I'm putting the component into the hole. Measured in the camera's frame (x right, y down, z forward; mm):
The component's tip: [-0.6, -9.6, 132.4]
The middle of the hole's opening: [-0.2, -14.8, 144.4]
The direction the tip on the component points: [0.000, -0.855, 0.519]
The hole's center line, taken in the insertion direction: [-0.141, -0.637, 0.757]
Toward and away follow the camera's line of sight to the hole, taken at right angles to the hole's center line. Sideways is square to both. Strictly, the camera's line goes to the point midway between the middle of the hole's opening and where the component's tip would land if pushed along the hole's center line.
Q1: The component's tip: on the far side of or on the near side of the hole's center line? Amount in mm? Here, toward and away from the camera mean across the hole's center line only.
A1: Near side, 4.0 mm
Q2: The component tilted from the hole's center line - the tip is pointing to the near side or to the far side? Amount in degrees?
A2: Near side, 17 degrees
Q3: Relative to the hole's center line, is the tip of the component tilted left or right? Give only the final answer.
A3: Right
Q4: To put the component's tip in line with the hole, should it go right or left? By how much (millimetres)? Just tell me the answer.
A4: Right, 1.4 mm
